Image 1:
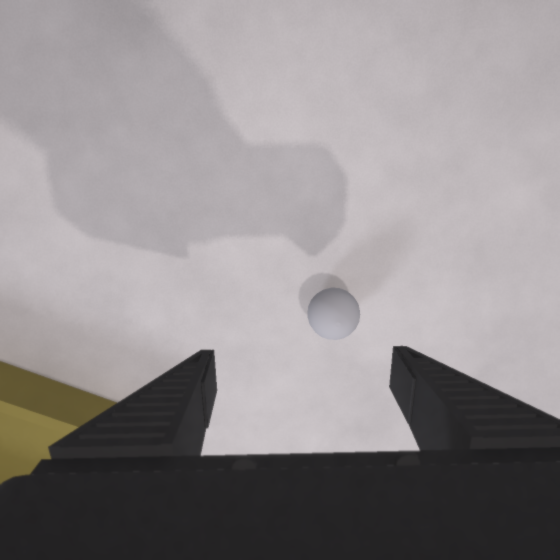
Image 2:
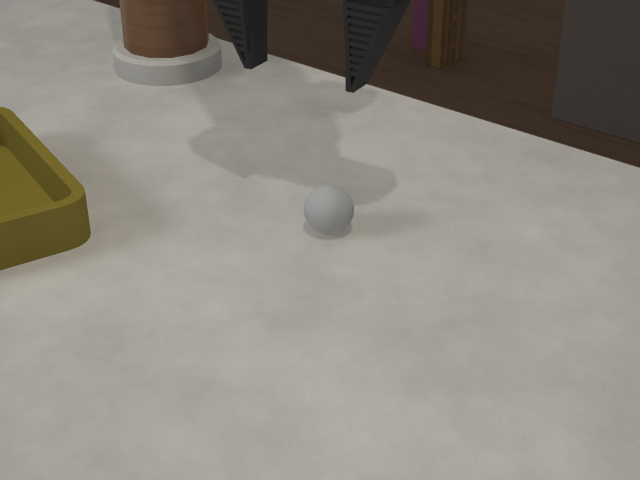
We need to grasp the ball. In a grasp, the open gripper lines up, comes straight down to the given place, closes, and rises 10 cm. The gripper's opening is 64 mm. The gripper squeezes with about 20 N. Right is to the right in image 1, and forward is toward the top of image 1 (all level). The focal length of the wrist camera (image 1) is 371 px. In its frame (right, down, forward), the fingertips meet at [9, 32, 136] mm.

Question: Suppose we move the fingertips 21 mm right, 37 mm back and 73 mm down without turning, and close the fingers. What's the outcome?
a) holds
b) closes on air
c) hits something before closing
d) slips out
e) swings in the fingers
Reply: b

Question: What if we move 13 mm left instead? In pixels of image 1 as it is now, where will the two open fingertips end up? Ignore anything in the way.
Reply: [181, 370] and [356, 367]

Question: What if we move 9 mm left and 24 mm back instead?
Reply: [194, 424] and [361, 421]

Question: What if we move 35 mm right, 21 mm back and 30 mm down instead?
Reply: [304, 372] and [441, 369]

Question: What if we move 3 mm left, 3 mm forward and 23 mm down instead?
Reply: [215, 333] and [367, 330]
